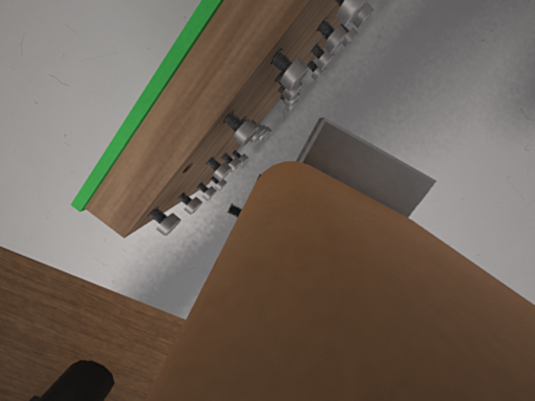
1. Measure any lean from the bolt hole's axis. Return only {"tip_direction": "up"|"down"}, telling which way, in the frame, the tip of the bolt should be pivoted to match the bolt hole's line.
{"tip_direction": "up"}

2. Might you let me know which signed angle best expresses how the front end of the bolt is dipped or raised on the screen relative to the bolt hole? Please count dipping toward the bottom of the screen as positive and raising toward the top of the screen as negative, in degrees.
+15°

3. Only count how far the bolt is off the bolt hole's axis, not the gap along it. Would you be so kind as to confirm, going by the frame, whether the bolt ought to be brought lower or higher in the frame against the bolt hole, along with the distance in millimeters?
Higher, 1.6 mm

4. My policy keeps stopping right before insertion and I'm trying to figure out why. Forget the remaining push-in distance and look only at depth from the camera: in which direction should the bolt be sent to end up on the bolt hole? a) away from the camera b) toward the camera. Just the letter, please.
a
